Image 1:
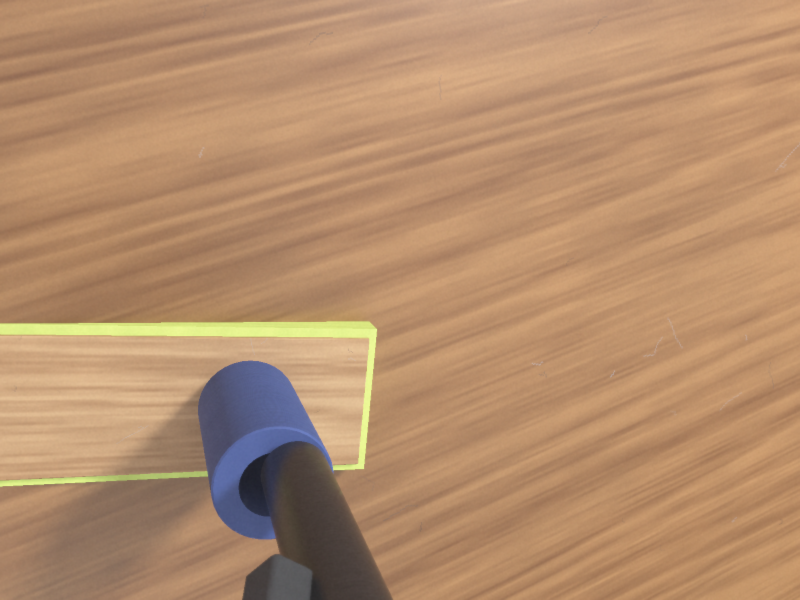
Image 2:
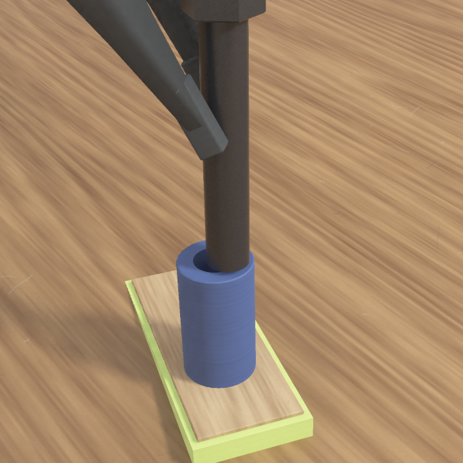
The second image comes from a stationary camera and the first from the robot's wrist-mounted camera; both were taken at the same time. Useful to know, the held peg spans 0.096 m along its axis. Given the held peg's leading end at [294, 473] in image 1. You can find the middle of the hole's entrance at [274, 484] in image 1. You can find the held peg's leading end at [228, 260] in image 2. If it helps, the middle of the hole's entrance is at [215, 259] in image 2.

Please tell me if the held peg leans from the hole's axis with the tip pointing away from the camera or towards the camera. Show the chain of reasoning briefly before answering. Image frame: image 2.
Tip at [228, 260]
50 mm back along its center line: [225, 120]
If it were straight, that would be at [223, 123]
The difference has a component of 2.3 px away from the camera
At about 1.4 px/mm, that's 2.3 / 1.4 = 1.6 mm
Its rear end leans asin(1.6 / 50) = 2° that way, so its tip points towards the camera
Answer: towards
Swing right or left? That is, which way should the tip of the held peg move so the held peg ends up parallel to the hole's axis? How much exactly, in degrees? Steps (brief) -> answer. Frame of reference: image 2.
Tip at [228, 260]
50 mm back along its center line: [225, 120]
If it were straight, that would be at [223, 123]
The difference has a component of 2.1 px right
At about 3.31 px/mm, that's 2.1 / 3.31 = 0.6 mm
Its rear end leans asin(0.6 / 50) = 1° that way, so its tip points left
Answer: 1° right
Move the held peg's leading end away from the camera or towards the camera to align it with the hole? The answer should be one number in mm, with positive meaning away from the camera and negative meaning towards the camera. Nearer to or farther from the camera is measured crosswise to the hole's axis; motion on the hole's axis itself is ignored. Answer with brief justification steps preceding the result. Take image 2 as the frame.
Image 2: tip at [228, 260], hole at [215, 259]
Image 1: tip at [294, 473], hole at [274, 484]
Let g be the gap along the axis, d the offset away from image 2's camera, and s the offset to the right in image 2
s ≈ 4.3 mm
In image 2 it looks -0.4 mm out along the axis: 0.83 g + 0.56 d - 0.01 s = -0.4
In image 1 it looks -0.7 mm out along the axis: 0.48 g - 0.53 d - 0.7 s = -0.7
Solving: g = 1.6 mm, d = -2.9 mm
Answer: 2.9
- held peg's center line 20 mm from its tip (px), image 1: [311, 518]
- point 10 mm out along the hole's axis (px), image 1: [281, 507]
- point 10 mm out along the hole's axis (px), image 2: [214, 234]
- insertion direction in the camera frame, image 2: [0.03, 0.84, 0.53]
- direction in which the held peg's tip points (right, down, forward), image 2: [0.02, 0.86, 0.51]
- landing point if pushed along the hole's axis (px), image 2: [228, 264]
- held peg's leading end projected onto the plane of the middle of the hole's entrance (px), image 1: [293, 469]
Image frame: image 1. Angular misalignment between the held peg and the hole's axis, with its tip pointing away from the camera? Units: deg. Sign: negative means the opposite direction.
2
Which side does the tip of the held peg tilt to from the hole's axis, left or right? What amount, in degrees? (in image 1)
1° right
